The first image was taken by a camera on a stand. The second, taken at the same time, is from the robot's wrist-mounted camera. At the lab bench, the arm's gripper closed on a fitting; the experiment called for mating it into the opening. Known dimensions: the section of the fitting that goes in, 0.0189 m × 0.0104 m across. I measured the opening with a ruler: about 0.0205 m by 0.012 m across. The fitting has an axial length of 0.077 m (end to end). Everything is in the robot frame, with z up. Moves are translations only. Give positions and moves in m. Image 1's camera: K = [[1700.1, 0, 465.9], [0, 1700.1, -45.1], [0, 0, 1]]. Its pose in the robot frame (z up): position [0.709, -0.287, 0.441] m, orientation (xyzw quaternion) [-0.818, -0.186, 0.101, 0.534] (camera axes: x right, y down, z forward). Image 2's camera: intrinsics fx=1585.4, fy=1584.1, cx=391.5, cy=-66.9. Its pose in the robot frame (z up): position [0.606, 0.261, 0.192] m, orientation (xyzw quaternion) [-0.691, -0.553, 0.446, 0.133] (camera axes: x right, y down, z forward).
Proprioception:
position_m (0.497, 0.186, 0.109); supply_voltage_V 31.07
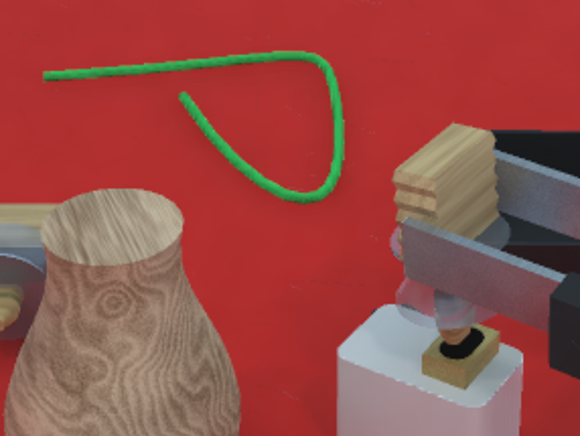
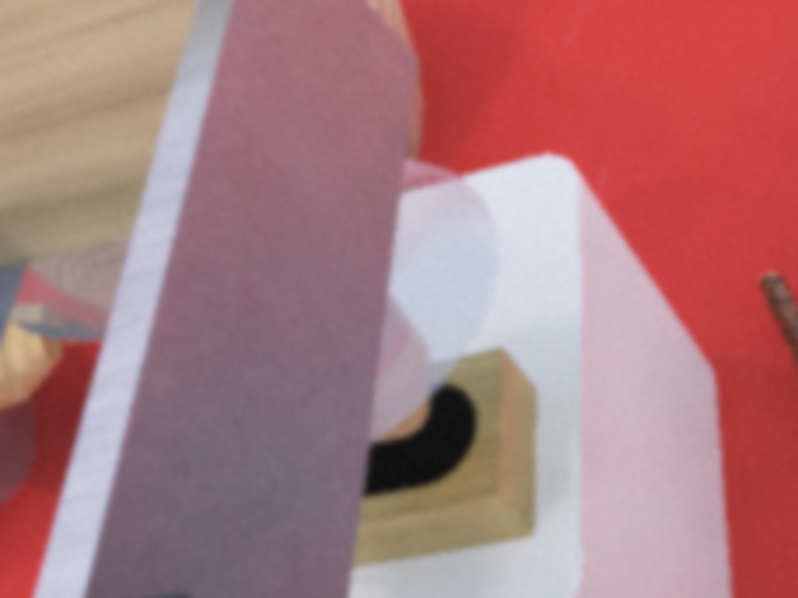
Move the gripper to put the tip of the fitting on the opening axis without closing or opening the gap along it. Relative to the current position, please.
(0.002, 0.000, 0.000)
